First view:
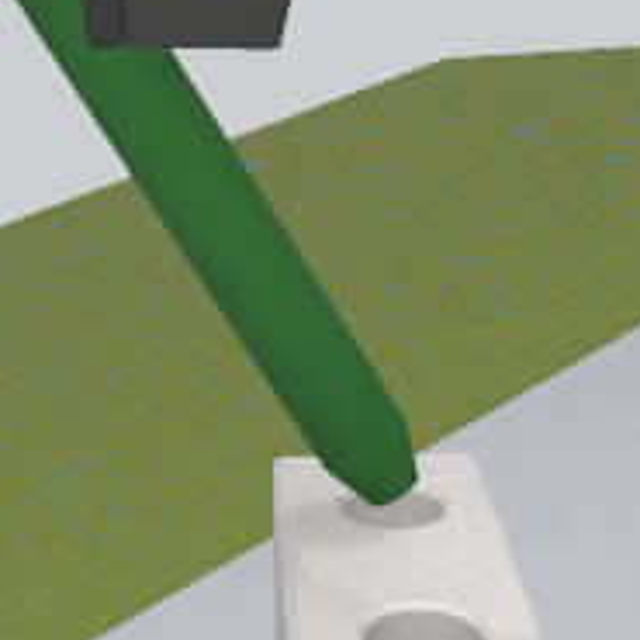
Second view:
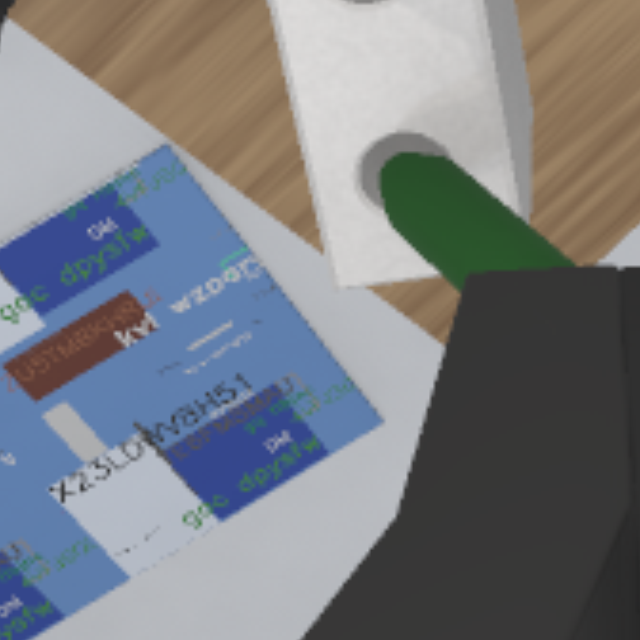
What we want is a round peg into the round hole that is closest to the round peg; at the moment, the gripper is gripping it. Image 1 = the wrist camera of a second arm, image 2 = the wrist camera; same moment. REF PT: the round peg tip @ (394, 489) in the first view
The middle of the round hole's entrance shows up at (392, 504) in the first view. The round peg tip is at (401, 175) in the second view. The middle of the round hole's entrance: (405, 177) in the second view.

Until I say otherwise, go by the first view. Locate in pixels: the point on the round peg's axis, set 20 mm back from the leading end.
(245, 259)

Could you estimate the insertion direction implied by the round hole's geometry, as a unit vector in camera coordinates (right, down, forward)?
[0.01, 0.93, 0.36]

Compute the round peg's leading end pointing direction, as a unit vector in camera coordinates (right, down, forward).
[0.53, 0.80, 0.27]

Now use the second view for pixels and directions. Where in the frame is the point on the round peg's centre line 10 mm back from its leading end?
(463, 230)

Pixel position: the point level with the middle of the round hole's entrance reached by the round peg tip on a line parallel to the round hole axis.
(403, 163)

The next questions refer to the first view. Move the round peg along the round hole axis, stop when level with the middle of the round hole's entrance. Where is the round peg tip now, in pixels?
(394, 511)

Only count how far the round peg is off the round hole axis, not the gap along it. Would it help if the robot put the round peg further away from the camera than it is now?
Yes

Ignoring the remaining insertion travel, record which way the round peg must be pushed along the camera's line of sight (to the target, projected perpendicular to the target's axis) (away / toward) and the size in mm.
Away, 1 mm

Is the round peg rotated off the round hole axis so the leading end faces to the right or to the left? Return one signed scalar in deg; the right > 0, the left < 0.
31.7

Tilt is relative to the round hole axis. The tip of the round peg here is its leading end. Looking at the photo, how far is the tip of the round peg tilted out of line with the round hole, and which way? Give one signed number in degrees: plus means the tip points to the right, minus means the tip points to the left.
31.7°

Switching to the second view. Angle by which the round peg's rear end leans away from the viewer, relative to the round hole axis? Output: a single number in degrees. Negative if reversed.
-7.2

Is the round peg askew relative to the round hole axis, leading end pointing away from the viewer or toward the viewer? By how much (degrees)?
7.2° away

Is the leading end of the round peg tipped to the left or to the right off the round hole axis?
Left

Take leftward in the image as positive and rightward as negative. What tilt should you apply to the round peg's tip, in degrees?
-31.0°
